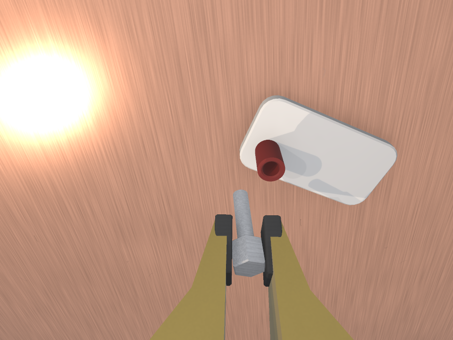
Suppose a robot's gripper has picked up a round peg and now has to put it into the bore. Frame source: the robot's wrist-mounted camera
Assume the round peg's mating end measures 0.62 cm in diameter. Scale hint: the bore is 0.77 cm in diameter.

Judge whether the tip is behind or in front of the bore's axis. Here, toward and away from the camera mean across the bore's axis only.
behind

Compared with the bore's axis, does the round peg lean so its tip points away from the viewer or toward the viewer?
toward

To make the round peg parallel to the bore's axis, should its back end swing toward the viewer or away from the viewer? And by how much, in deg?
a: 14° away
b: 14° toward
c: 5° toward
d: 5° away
b

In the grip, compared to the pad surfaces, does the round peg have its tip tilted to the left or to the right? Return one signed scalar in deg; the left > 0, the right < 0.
5

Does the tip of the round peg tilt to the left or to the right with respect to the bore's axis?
left

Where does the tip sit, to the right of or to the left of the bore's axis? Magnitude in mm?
left, 14.5 mm

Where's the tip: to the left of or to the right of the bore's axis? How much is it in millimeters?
left, 14.5 mm
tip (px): (240, 194)
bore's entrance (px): (271, 169)
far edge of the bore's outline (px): (271, 176)
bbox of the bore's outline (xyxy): [262, 162, 279, 176]
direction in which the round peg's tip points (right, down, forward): [-0.06, -0.69, 0.72]

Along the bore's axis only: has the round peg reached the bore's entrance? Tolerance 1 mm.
no
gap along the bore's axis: 15.3 mm
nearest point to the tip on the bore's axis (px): (275, 188)
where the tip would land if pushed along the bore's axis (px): (239, 175)
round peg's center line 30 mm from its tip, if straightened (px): (241, 246)
